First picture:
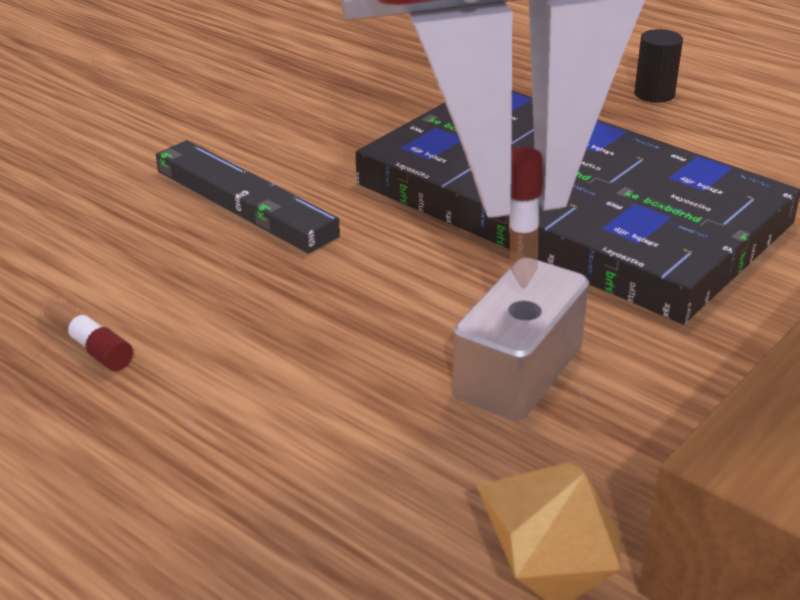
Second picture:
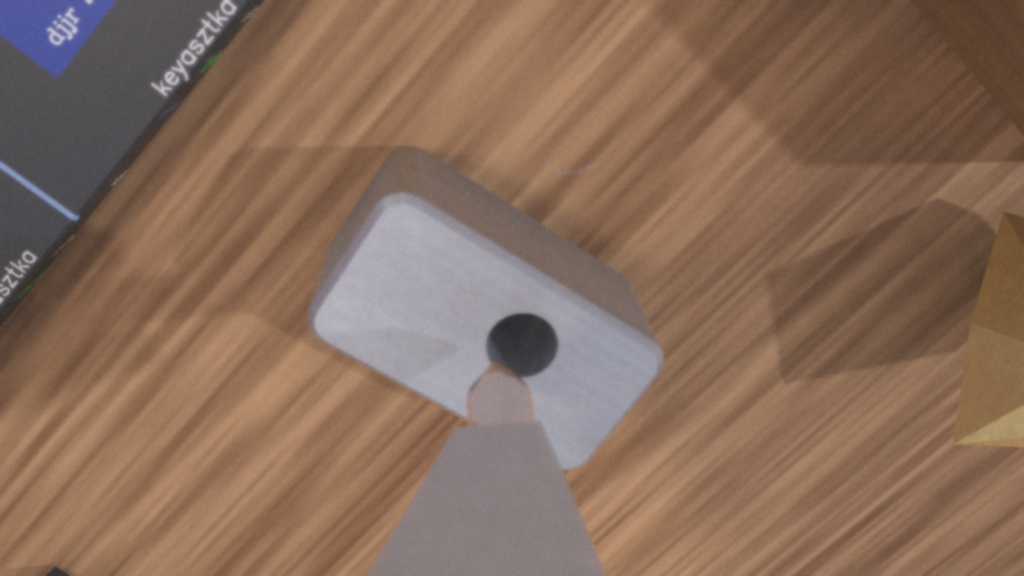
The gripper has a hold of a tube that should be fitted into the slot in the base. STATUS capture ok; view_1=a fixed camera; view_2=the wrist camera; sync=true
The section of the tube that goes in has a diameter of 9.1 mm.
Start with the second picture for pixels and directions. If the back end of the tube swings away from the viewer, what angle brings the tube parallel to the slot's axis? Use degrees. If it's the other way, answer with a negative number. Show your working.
If it were straight, the tube would be seen about 29° from end-on
It's seen about 32° from end-on
Its back end leans 32 - 29 = 3° away from the viewer, so its tip points toward the viewer
So: -3
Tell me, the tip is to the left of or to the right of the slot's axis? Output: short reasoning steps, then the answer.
Tip at [495, 368], slot at [522, 345]
Gap along the axis ≈ 6.7 mm
Pushed straight in, it lands at [493, 347]
Its miss has a component of 28.7 px to the left
Scale that way ≈ 6.44 px/mm
Offset = 28.7 / 6.44 = 4.5 mm
So: left
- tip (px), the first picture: [523, 286]
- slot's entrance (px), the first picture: [524, 310]
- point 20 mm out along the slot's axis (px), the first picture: [528, 260]
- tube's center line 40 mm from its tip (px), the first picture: [524, 182]
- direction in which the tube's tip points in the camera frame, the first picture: [0.06, 0.81, 0.59]
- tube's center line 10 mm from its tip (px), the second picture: [499, 406]
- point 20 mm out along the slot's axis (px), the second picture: [533, 413]
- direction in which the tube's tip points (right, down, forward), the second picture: [-0.07, -0.44, 0.89]
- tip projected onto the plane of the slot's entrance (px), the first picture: [522, 302]
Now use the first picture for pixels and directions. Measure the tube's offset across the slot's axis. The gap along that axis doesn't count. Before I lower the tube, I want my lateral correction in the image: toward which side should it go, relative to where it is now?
The right.
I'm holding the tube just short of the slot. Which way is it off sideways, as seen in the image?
Left.
